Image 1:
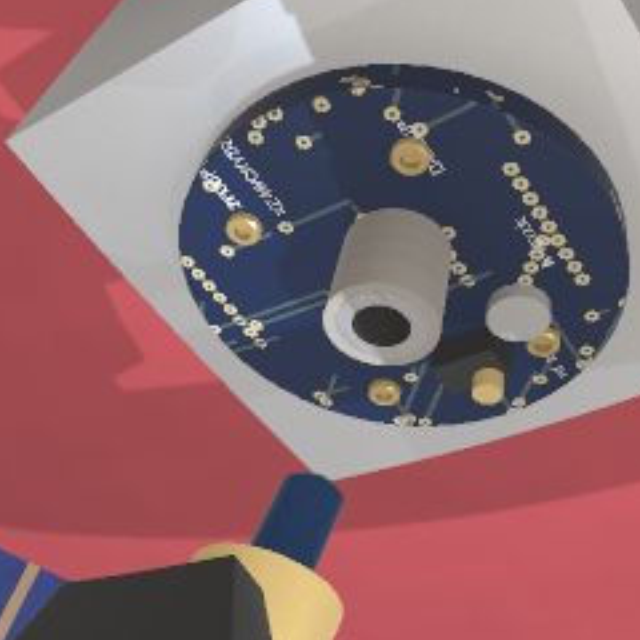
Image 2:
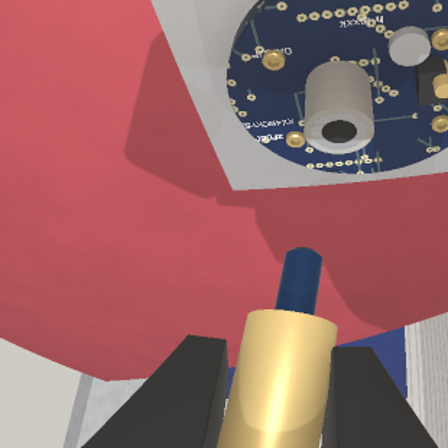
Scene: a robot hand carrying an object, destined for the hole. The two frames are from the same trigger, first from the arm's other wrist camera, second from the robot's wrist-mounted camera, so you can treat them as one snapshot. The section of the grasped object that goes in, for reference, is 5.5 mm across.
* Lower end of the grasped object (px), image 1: (315, 487)
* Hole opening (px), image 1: (381, 326)
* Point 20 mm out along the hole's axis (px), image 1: (344, 482)
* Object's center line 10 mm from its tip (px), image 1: (270, 581)
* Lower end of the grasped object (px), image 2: (304, 252)
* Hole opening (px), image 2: (339, 131)
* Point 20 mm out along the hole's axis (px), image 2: (340, 230)
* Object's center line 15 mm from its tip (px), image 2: (287, 350)
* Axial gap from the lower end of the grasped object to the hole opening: 24.2 mm
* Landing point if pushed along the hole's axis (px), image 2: (309, 129)
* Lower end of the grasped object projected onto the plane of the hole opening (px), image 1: (366, 290)

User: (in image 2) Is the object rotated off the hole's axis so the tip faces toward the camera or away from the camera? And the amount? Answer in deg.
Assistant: 4° toward

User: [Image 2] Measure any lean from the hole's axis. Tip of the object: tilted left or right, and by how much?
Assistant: Right by 6°

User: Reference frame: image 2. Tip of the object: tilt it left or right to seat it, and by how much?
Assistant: Left by 6°

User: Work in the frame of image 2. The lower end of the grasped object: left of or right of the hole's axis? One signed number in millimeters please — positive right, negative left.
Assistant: -5.1

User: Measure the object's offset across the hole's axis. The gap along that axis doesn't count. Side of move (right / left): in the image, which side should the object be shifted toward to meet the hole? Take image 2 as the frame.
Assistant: Right

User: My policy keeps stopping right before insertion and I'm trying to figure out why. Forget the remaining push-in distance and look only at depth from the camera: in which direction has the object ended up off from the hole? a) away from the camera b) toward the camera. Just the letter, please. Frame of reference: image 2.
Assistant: b

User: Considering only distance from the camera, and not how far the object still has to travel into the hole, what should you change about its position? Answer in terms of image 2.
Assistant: Move it farther from the camera

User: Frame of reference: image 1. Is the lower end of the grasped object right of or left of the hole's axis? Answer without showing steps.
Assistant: Left
